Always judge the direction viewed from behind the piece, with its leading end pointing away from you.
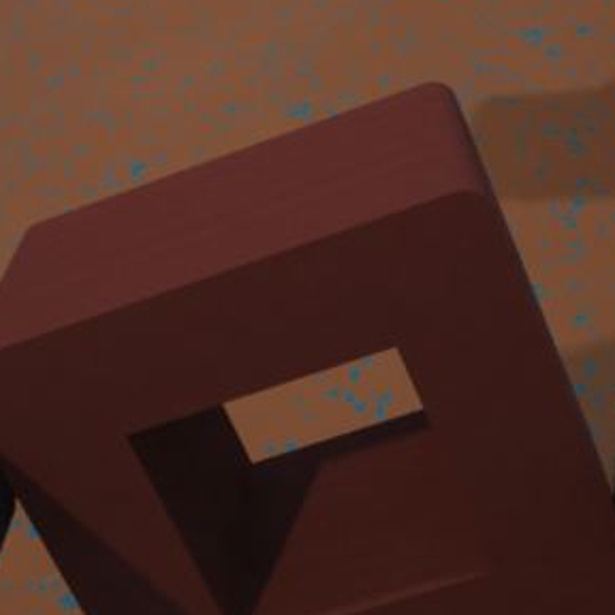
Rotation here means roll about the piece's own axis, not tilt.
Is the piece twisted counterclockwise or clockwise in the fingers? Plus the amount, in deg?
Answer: 21 degrees counterclockwise
